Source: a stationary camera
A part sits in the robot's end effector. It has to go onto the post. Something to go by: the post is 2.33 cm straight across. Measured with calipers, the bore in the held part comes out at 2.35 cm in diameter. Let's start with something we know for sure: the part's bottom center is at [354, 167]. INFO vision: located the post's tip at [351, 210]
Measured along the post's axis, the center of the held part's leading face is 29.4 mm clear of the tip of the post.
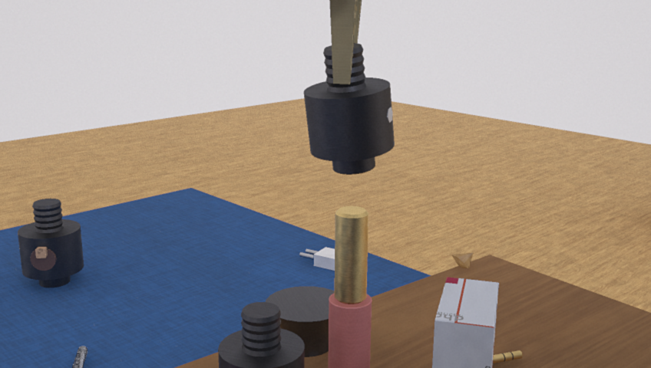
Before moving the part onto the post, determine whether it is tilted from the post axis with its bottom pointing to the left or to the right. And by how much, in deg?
6.1 deg right
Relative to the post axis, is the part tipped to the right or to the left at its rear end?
left
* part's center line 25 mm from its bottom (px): [350, 132]
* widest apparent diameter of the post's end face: 28 px
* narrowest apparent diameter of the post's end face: 9 px
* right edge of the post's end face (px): [365, 210]
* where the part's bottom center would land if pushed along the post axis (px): [353, 207]
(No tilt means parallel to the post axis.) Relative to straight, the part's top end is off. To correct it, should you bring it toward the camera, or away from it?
away
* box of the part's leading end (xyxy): [332, 160, 375, 174]
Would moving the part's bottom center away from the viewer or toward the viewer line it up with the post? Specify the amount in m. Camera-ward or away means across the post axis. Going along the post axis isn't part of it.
Can't tell exactly from this view: somewhere between 0.0120 m toward and 0.0020 m toward. I'd look again from closer, or from another side.
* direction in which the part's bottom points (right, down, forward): [0.10, 0.93, 0.35]
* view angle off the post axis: 72.0 deg
